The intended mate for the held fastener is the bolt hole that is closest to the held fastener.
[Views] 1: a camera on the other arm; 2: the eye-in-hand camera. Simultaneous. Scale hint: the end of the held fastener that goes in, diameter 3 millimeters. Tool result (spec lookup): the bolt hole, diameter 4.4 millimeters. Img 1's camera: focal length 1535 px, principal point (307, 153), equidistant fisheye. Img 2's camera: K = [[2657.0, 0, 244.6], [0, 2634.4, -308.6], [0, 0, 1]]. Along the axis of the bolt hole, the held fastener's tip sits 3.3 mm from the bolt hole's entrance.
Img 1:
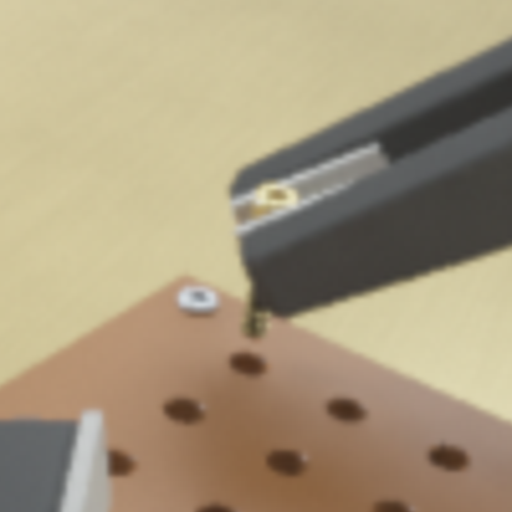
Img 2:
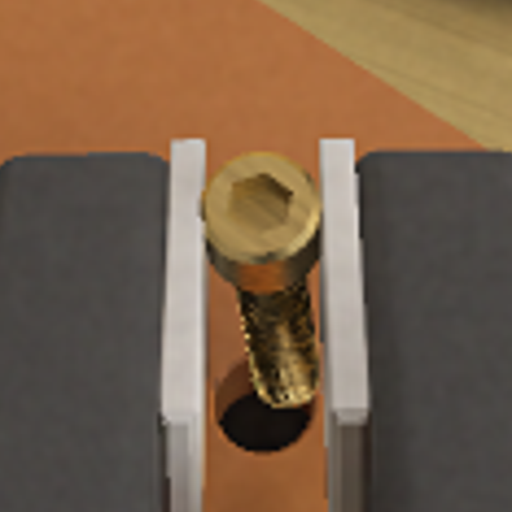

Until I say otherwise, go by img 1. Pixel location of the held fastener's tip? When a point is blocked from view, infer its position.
(253, 332)
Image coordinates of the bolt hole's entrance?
(249, 363)
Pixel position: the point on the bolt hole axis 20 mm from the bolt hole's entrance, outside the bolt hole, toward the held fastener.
(278, 201)
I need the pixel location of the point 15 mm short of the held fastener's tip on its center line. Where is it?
(274, 214)
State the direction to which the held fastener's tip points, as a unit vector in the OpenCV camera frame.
[-0.16, 0.87, 0.46]
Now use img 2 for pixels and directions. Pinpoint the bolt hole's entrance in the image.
(263, 403)
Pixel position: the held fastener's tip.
(286, 376)
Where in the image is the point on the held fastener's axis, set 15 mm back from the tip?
(263, 229)
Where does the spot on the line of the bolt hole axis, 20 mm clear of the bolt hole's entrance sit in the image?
(253, 213)
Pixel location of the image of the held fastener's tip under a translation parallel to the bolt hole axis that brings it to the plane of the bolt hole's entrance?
(287, 404)
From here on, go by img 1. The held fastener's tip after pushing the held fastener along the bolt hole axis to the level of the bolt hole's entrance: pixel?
(248, 358)
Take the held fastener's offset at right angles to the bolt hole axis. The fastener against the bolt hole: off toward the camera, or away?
away
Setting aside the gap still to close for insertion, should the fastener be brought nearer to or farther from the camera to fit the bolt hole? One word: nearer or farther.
nearer
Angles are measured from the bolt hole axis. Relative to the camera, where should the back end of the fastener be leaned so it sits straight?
Away from the camera
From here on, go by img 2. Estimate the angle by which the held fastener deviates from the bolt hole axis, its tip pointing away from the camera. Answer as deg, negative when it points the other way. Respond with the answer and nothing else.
-1
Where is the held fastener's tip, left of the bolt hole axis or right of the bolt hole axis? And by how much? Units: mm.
right, 1 mm
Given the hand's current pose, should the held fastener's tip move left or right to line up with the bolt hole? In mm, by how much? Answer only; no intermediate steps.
left, 1 mm
